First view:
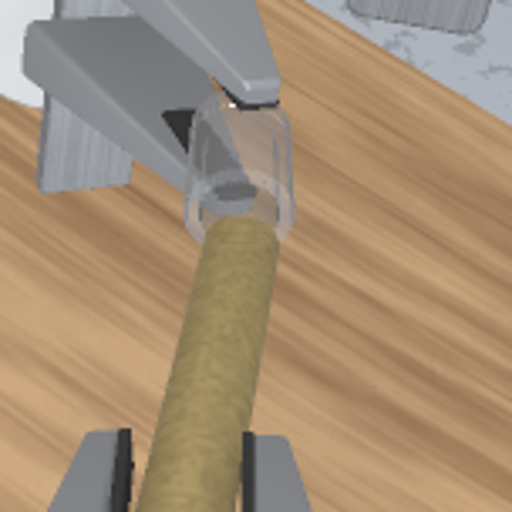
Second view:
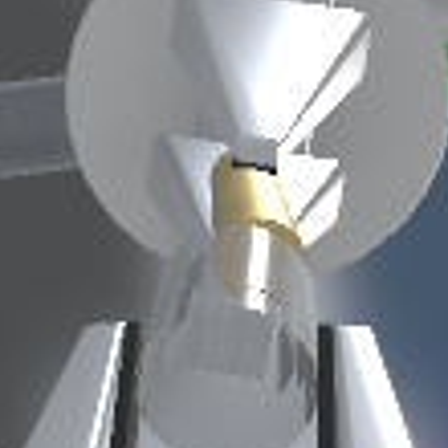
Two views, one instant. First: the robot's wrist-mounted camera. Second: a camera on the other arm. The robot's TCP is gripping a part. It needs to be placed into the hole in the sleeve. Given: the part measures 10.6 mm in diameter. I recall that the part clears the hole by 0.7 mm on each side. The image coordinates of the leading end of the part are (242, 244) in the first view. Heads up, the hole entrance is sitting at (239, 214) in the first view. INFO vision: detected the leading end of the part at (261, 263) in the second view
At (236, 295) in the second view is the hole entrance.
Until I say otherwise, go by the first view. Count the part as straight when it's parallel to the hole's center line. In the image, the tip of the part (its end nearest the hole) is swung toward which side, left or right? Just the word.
right
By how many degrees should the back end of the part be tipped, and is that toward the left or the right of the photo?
7°, toward the right.
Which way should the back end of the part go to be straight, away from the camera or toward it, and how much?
Toward the camera, 3 degrees.
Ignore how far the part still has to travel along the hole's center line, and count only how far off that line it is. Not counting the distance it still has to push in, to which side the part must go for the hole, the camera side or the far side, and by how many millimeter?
To the far side, 2.3 mm.
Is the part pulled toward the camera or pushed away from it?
pulled
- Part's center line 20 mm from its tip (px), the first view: (220, 347)
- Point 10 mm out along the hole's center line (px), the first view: (238, 256)
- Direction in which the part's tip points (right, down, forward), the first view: [0.12, -0.49, 0.86]
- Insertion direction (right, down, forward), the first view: [-0.01, -0.45, 0.89]
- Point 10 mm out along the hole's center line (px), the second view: (240, 264)
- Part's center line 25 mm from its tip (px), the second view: (252, 220)
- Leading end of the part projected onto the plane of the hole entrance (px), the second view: (259, 295)
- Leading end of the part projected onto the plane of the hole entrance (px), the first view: (242, 201)
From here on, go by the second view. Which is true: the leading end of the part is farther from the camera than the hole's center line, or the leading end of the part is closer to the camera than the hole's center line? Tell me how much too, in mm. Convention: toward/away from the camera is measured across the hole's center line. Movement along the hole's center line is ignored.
0.3 mm closer
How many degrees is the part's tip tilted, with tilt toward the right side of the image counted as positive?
3°
